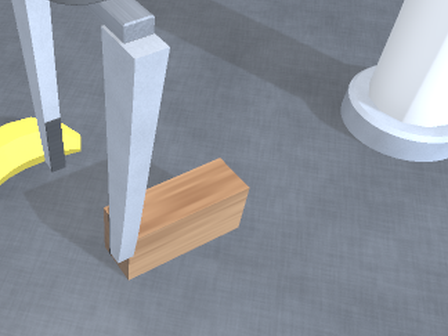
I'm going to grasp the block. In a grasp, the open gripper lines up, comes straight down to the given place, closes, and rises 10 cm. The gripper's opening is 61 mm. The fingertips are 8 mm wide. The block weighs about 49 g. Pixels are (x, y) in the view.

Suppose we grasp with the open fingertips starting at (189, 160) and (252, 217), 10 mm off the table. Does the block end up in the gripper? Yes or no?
No
